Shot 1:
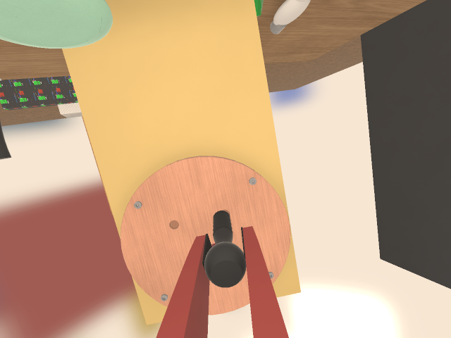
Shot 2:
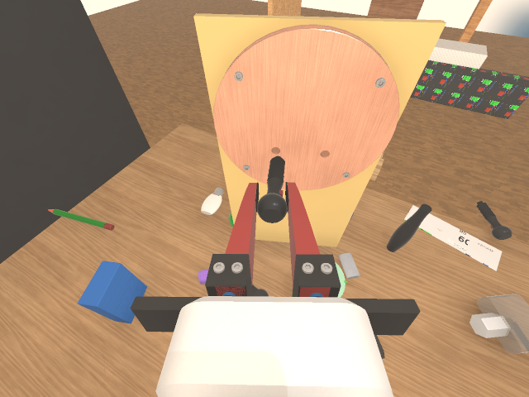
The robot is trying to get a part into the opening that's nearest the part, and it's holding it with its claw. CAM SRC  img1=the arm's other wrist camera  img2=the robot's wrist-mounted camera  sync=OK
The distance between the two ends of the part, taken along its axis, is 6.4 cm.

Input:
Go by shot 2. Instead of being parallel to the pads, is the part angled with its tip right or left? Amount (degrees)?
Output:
right, 5°

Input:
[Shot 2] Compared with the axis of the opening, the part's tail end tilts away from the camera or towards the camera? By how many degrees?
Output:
towards, 4°

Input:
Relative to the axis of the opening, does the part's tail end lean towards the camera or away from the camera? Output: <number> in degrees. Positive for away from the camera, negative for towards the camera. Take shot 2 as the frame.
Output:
-4

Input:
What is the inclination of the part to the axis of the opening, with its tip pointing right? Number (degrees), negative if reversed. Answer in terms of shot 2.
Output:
0

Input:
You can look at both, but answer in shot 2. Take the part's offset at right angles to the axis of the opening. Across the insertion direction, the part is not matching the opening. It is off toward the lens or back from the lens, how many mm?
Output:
Back from the lens, 3 mm.

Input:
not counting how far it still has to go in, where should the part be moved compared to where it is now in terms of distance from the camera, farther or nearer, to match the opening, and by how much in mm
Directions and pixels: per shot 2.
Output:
nearer, 3 mm
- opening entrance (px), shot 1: (224, 214)
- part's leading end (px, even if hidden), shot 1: (221, 215)
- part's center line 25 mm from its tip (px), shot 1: (222, 232)
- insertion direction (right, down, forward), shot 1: [-0.04, -0.15, 0.99]
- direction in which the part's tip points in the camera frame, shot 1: [-0.06, -0.22, 0.97]
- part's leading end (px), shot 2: (278, 159)
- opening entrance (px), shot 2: (275, 150)
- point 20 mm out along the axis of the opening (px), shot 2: (274, 166)
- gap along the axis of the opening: 8 mm
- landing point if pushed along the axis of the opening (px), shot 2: (278, 153)
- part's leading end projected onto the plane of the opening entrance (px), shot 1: (221, 211)

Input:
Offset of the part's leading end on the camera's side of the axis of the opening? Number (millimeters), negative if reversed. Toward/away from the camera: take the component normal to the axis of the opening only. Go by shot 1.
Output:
2

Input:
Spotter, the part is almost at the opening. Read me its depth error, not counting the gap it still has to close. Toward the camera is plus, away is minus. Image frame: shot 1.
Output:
+2 mm
